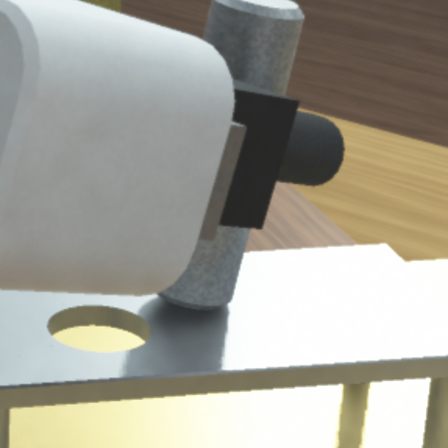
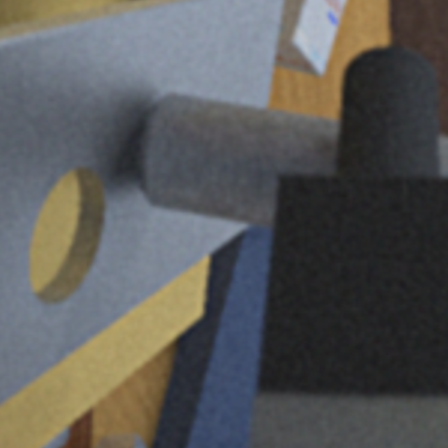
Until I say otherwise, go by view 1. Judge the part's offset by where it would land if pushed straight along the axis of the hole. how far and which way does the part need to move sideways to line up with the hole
14.0 mm left

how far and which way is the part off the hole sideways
14.0 mm right

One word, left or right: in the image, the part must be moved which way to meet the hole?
left

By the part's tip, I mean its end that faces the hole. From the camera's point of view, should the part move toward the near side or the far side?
Toward the near side.

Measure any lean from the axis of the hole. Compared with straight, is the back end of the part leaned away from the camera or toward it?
Away from the camera

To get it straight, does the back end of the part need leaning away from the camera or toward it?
Toward the camera

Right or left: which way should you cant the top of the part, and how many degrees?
Left, 9.3 degrees

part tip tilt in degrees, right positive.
-9.3
